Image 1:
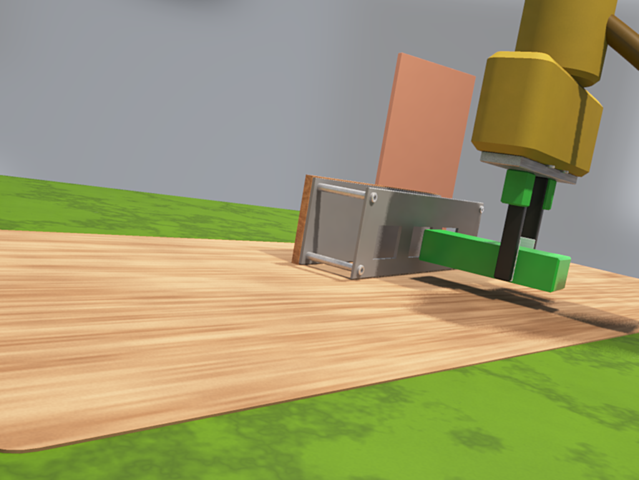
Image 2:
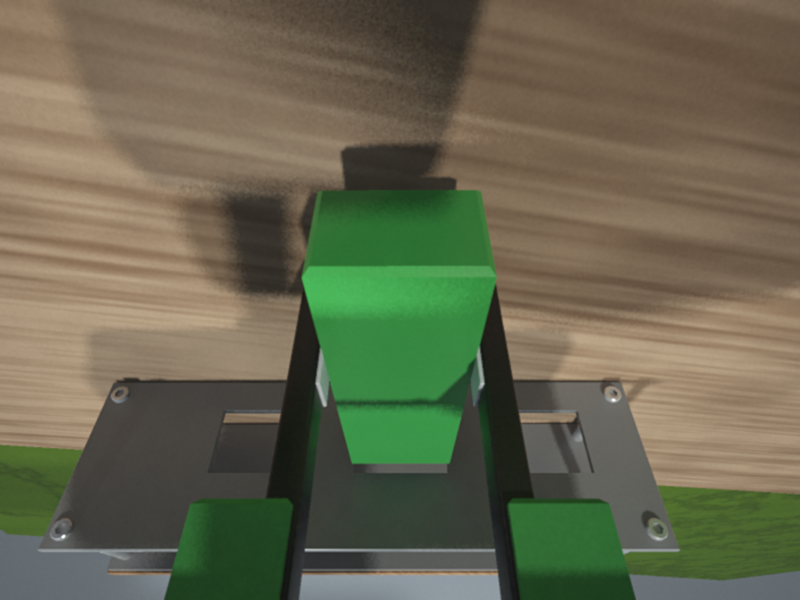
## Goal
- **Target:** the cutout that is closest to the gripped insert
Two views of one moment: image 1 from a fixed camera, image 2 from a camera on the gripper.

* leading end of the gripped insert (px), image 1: (430, 244)
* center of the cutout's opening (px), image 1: (420, 242)
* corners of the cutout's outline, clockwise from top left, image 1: (413, 226), (432, 227), (427, 256), (407, 257)
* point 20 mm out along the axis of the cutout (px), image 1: (446, 248)
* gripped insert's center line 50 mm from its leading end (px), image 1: (499, 260)
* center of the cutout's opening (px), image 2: (400, 440)
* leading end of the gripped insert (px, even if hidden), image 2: (400, 432)
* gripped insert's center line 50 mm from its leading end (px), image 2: (400, 351)
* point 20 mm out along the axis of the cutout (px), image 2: (400, 416)
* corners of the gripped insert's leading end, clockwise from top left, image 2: (359, 405), (441, 405), (445, 460), (356, 461)
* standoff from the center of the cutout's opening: 7 mm
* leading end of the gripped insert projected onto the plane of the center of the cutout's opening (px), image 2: (400, 440)
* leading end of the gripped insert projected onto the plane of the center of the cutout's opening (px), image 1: (420, 242)
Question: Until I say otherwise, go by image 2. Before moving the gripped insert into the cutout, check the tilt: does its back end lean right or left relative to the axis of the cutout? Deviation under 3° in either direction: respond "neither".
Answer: neither
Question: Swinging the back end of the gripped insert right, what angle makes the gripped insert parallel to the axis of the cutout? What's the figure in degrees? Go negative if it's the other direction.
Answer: 0
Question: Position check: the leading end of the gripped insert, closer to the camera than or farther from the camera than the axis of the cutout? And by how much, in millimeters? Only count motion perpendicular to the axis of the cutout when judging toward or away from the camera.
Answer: 0 mm
